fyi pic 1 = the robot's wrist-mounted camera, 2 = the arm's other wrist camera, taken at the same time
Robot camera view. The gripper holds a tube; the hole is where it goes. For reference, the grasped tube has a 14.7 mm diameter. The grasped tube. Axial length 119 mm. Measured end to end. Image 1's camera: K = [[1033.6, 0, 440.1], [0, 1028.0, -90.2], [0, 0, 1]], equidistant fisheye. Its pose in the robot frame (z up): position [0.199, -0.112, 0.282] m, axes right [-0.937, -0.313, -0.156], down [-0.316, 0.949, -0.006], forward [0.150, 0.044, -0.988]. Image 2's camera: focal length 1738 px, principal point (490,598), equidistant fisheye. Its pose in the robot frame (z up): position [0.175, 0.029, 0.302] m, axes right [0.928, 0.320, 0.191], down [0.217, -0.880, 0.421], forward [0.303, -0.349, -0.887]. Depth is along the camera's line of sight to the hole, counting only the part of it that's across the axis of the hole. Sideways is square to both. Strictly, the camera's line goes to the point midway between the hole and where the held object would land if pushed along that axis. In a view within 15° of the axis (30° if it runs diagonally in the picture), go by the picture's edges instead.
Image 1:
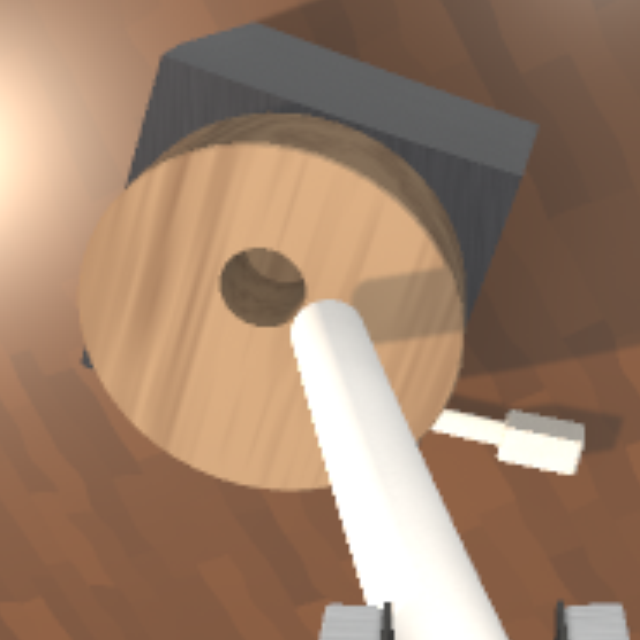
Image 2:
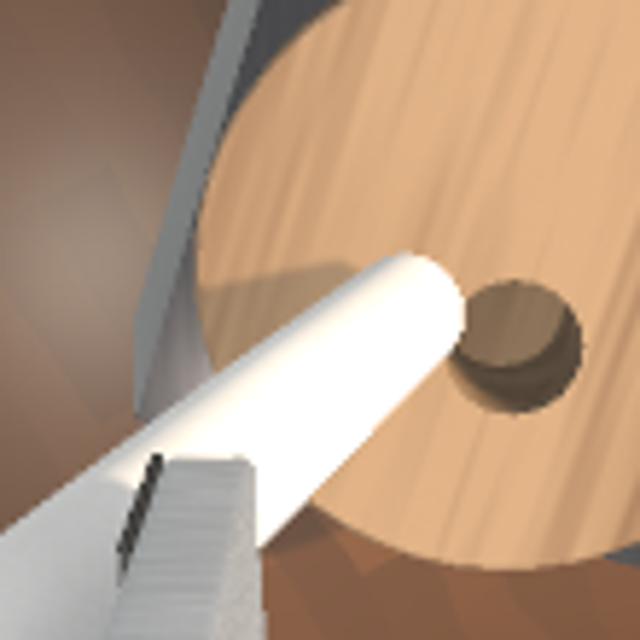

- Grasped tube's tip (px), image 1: (327,332)
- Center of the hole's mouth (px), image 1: (262,288)
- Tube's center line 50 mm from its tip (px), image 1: (374,464)
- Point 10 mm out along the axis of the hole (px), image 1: (252,307)
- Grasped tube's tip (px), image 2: (406,311)
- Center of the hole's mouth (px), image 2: (514,348)
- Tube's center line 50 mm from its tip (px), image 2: (277,422)
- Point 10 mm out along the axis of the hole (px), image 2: (520,368)
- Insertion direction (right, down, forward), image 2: [-0.07, -0.39, 0.92]
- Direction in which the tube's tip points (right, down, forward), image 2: [0.21, -0.37, 0.90]
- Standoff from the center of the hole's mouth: 6.1 mm
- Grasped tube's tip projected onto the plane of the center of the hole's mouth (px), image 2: (405,300)
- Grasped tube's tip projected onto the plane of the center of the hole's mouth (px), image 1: (331,319)
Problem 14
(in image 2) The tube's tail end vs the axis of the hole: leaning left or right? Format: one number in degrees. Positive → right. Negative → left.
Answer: -16
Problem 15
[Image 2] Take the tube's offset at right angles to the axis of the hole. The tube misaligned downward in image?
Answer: No
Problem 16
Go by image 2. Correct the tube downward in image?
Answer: Yes
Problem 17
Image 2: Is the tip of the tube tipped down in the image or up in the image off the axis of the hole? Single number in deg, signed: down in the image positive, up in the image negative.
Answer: 1
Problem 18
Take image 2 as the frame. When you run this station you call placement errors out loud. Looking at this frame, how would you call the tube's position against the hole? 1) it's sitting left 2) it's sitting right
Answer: 1
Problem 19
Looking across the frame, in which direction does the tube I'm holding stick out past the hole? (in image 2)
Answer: To the left.
